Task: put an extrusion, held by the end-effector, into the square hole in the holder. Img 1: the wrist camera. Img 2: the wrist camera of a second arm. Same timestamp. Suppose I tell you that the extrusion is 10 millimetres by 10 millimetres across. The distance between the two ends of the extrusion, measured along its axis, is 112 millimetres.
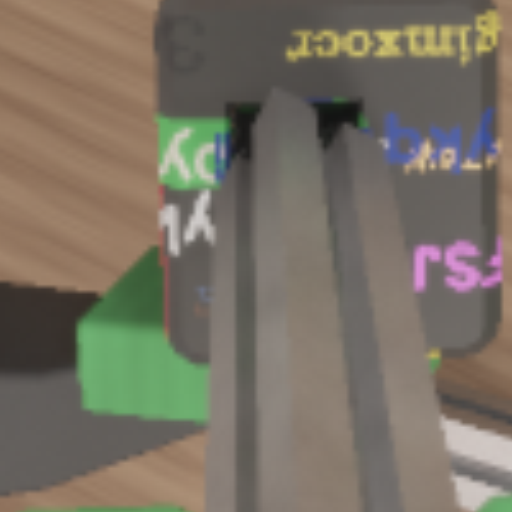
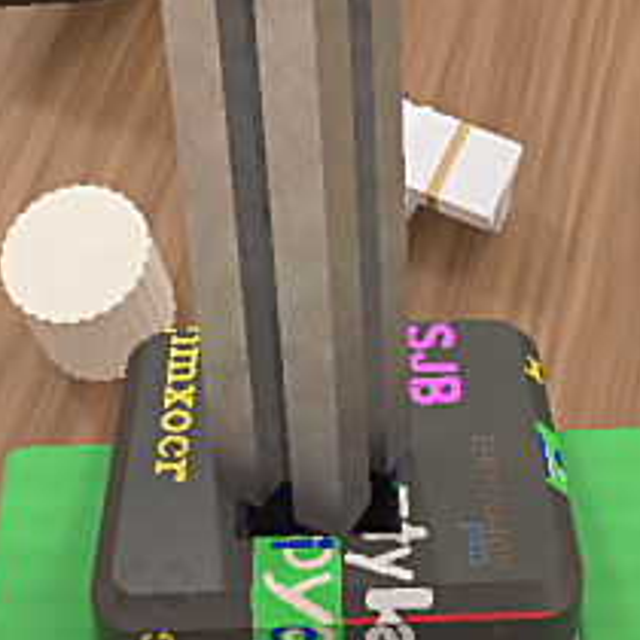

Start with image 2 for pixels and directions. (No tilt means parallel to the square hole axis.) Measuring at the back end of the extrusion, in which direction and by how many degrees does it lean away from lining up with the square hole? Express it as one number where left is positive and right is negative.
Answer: +2°
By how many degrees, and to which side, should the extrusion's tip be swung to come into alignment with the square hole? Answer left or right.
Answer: 2 degrees, left
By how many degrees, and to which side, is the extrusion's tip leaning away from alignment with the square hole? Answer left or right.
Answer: 2 degrees, right
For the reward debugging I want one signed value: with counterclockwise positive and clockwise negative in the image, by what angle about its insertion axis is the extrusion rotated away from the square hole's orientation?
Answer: -30°
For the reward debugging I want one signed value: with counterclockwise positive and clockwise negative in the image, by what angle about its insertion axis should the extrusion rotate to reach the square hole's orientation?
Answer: 30°
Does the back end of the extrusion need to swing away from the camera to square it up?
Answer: No
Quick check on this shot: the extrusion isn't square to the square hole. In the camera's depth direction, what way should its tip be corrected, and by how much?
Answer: Away from the camera, 2°
